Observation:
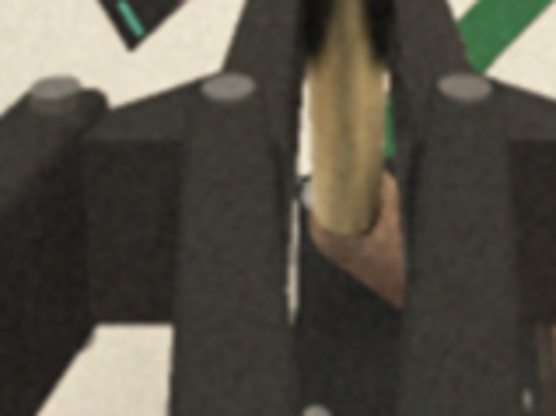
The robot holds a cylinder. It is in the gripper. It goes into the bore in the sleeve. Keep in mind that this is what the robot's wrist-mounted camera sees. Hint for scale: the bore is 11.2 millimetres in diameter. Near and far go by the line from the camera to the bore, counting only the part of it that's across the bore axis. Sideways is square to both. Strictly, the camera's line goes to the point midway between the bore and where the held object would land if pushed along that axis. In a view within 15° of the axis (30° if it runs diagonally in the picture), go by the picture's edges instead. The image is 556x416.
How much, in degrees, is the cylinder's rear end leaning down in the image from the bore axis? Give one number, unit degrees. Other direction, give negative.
-21
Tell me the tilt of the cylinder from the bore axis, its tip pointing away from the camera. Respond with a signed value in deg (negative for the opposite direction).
18
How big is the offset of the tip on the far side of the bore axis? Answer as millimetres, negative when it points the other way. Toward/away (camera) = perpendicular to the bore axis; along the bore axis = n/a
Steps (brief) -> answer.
Tip at [346, 201], bore at [352, 210]
Gap along the axis ≈ 15.4 mm
Pushed straight in, it lands at [390, 236]
Its miss has a component of 46.1 px towards the camera
Scale that way ≈ 5.18 px/mm
Offset = 46.1 / 5.18 = 8.9 mm
Final answer: -8.9
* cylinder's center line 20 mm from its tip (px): [346, 133]
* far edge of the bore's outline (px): [330, 193]
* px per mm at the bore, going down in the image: 6.2
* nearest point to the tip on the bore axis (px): [308, 175]
